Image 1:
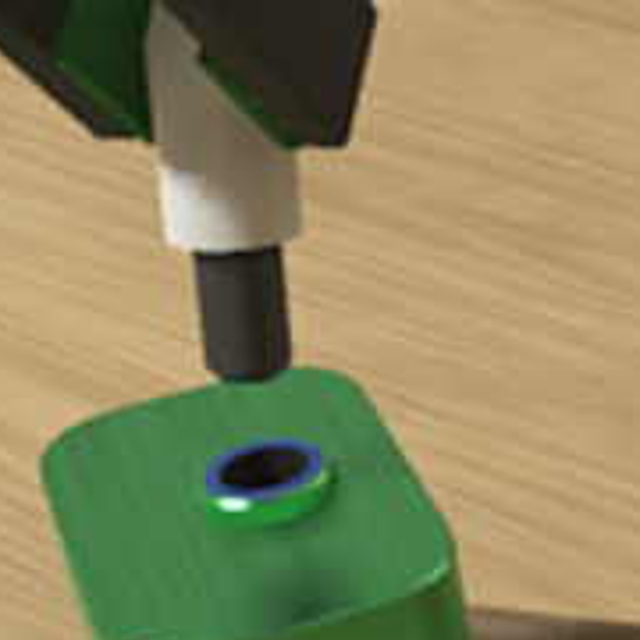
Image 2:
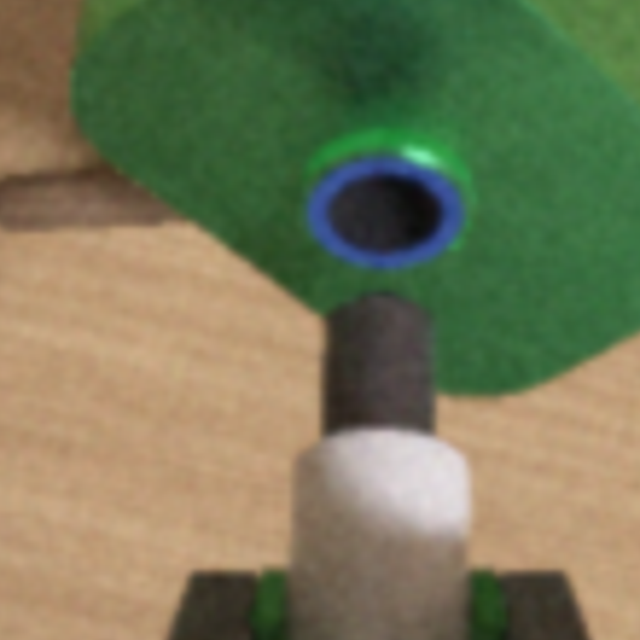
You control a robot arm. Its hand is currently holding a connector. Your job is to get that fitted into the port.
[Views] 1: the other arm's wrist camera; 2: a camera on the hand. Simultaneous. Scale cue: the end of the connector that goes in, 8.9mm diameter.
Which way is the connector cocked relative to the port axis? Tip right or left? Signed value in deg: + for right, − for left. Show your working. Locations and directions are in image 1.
Tip at (250, 376)
20 mm back along its center line: (229, 172)
If it were straight, that would be at (207, 186)
The difference has a component of 25.1 px right
At about 10.53 px/mm, that's 25.1 / 10.53 = 2.4 mm
Its tail end leans asin(2.4 / 20) = 7° that way, so its tip points left
Answer: -7
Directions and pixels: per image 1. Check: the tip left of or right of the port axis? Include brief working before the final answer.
Tip at (250, 376), port at (264, 468)
Gap along the axis ≈ 10.2 mm
Pushed straight in, it lands at (270, 466)
Its miss has a component of 7.1 px right
Scale that way ≈ 9.87 px/mm
Offset = 7.1 / 9.87 = 0.7 mm
Answer: right
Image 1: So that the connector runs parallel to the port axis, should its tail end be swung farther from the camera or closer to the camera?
closer
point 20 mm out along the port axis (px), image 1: (222, 287)
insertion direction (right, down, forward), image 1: [0.12, 0.79, 0.60]
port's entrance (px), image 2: (385, 213)
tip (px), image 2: (378, 310)
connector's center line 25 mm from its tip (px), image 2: (378, 605)
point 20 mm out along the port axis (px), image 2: (384, 401)
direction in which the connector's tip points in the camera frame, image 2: [0.00, -0.93, 0.36]
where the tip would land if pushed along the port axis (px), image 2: (379, 218)
